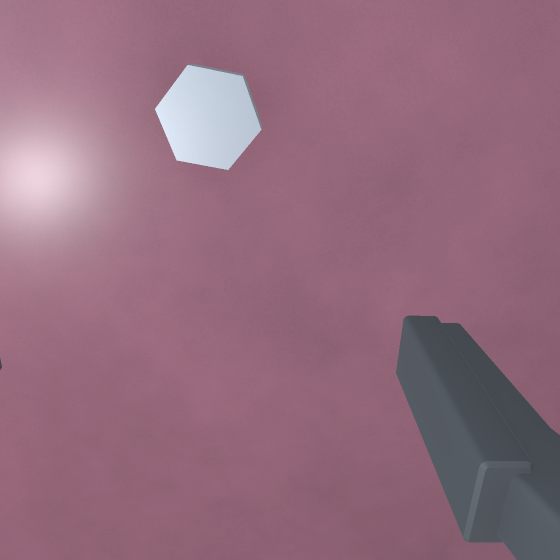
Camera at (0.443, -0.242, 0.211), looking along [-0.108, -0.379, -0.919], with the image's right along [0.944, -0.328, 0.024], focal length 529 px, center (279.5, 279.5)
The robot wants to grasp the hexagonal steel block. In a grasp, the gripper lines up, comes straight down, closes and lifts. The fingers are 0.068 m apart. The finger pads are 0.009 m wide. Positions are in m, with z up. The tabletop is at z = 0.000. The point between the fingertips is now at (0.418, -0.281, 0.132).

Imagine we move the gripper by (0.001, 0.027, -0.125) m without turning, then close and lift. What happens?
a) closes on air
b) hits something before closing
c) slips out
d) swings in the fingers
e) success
e

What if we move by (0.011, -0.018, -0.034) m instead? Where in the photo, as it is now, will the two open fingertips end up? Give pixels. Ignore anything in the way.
(145, 318) and (428, 323)

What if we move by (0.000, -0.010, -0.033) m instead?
(86, 301) and (376, 307)

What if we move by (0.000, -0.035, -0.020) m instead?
(119, 421) and (415, 424)
